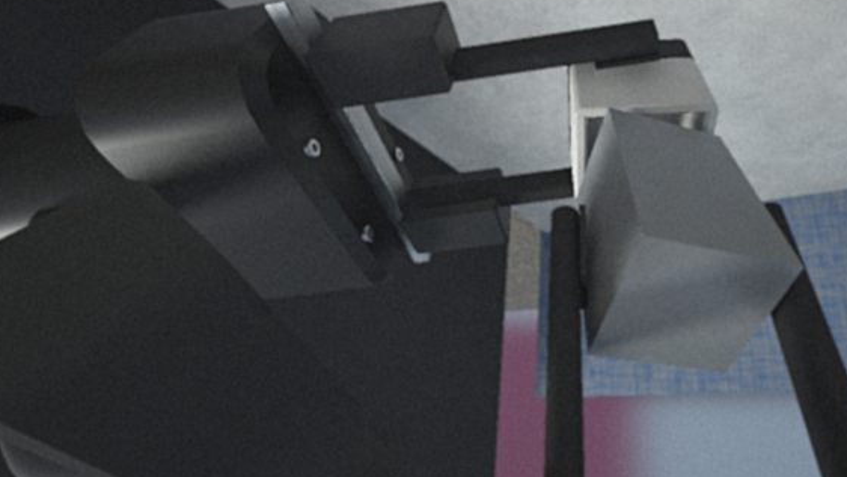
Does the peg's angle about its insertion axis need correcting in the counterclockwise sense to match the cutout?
Yes.
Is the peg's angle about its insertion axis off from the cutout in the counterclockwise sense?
No.
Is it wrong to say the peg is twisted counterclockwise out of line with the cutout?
Yes
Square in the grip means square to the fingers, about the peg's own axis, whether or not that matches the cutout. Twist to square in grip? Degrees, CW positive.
-17.2°
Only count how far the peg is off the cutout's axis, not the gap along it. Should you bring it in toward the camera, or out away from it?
Out away from it
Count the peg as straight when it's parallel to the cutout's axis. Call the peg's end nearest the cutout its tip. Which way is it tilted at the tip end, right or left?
left
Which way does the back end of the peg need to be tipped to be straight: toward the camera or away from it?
The back end needs to be tipped away from the camera.
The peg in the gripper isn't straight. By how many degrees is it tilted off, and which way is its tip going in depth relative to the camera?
7.1°, tip away from the camera
